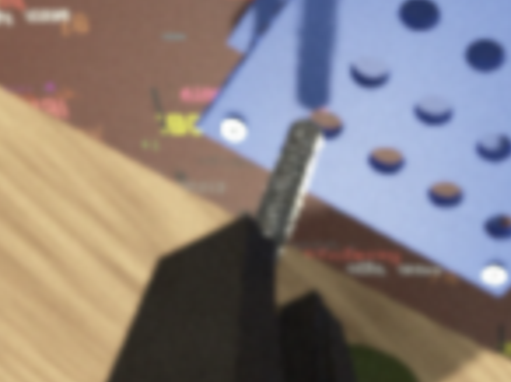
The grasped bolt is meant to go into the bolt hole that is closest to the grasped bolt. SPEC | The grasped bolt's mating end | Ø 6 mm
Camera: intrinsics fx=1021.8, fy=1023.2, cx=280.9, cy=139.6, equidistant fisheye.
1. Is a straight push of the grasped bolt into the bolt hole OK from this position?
No. Tilt the grasped bolt's back end 4.0° right, pivoting on its tip. Move the grasped bolt 3 mm right and 1 mm to the far side. Then push it straight in.
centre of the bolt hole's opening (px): (324,125)
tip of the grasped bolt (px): (306,130)
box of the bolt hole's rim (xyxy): [305, 110, 343, 140]
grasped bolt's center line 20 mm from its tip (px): (276,212)
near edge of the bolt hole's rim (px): (328,111)
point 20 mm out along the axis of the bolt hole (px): (305,206)
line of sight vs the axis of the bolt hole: 40.6°
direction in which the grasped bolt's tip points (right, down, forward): [0.25, -0.63, 0.73]
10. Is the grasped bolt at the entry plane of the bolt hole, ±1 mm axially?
no
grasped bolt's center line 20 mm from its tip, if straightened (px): (285,214)
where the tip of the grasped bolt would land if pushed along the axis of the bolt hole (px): (309,115)
